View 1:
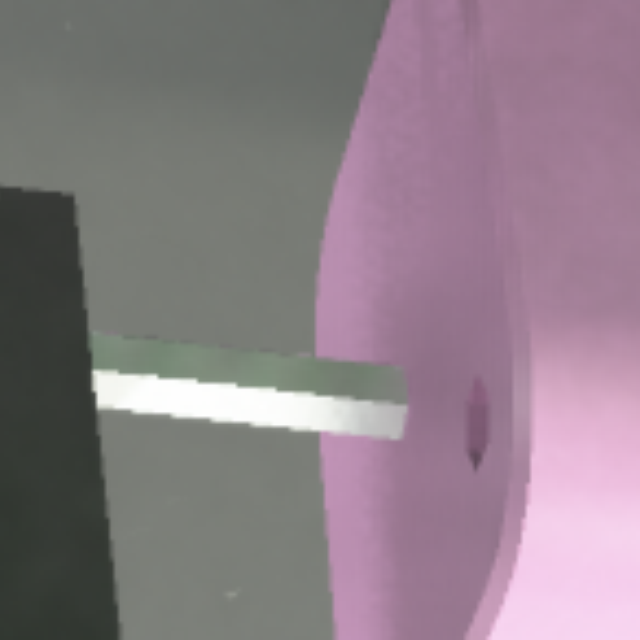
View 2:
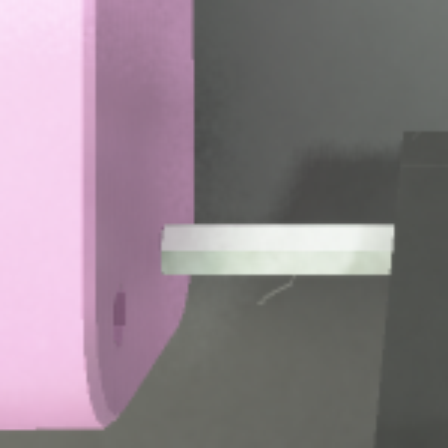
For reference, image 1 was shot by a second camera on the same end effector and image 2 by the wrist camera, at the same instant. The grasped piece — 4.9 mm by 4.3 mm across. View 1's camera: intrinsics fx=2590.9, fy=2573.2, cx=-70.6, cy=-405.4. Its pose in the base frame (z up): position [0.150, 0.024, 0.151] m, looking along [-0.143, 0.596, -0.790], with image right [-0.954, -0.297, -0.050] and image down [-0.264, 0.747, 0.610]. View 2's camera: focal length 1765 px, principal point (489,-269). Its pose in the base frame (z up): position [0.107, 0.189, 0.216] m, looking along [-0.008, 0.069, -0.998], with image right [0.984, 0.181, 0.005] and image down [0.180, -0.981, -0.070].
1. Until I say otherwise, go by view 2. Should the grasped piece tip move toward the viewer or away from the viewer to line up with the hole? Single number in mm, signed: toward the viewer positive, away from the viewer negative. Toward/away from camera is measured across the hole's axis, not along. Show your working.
View 2: leading end at (162,249), hole at (119,315)
View 1: leading end at (403,402), hole at (477,422)
Let g be the gap along the axis, d the offset away from view 2's camera, and s the offset downward in view 2
s ≈ -5.6 mm
In view 2 it looks 3.5 mm out along the axis: 0.98 g + 0.2 d = 3.5
In view 1 it looks -0.7 mm across the axis (down is positive): -0.92 d - 0.38 s = -0.7
Solving: g = 2.9 mm, d = 3.1 mm
Final answer: 3.1
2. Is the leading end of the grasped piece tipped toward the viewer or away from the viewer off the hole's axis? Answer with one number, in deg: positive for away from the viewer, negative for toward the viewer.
0
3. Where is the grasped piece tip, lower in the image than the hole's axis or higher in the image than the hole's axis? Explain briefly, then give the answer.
Leading end at (162,249), hole at (119,315)
Gap along the axis ≈ 3.0 mm
Pushed straight in, it lands at (128,249)
Its miss has a component of 66.0 px toward the top of the picture
Scale that way ≈ 11.8 px/mm
Offset = 66.0 / 11.8 = 5.6 mm
Final answer: higher
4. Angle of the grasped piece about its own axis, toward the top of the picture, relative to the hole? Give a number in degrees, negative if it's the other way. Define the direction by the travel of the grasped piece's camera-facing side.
-21
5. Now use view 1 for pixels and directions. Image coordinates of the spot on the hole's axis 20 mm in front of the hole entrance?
(143,388)
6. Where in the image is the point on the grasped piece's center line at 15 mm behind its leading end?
(163,376)
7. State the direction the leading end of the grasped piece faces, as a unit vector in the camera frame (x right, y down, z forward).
[0.99, 0.12, 0.04]
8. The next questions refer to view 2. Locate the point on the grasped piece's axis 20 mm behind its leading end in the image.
(384,249)
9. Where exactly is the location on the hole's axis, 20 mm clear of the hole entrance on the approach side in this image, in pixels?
(347,311)
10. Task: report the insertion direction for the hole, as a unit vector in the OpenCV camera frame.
[-1.00, 0.02, -0.01]
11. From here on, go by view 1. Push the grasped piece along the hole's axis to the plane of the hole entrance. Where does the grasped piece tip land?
(451,407)
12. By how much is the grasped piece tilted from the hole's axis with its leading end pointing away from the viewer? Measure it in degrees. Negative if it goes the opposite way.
1
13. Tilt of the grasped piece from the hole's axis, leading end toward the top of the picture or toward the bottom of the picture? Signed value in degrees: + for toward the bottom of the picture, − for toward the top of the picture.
0
